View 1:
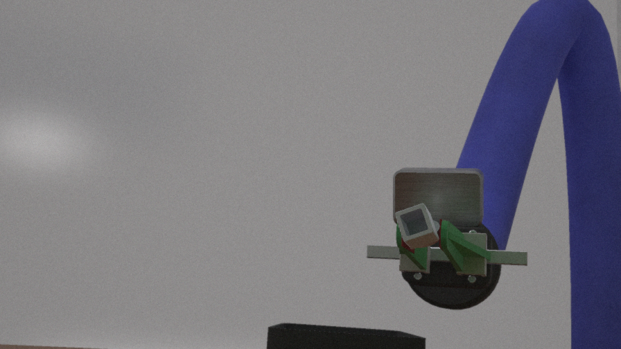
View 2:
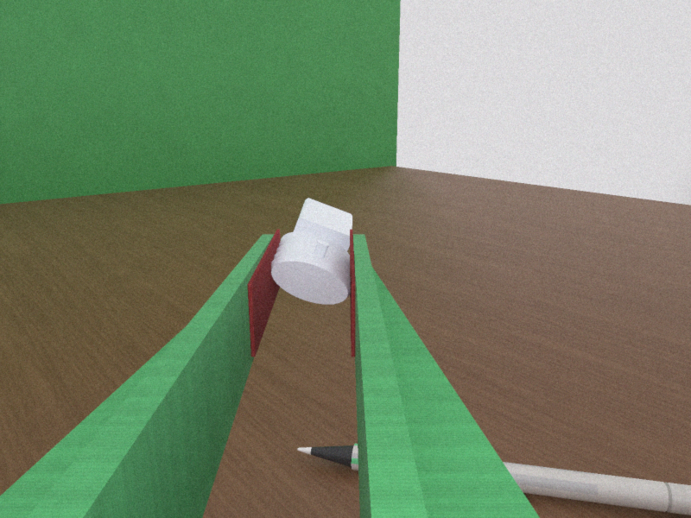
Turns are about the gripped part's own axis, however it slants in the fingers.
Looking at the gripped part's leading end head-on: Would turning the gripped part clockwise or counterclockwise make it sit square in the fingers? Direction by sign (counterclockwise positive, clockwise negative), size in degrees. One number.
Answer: -21.0

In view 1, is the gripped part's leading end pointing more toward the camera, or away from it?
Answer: toward

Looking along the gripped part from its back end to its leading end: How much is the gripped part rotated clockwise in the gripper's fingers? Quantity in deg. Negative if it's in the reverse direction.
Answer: +21.0
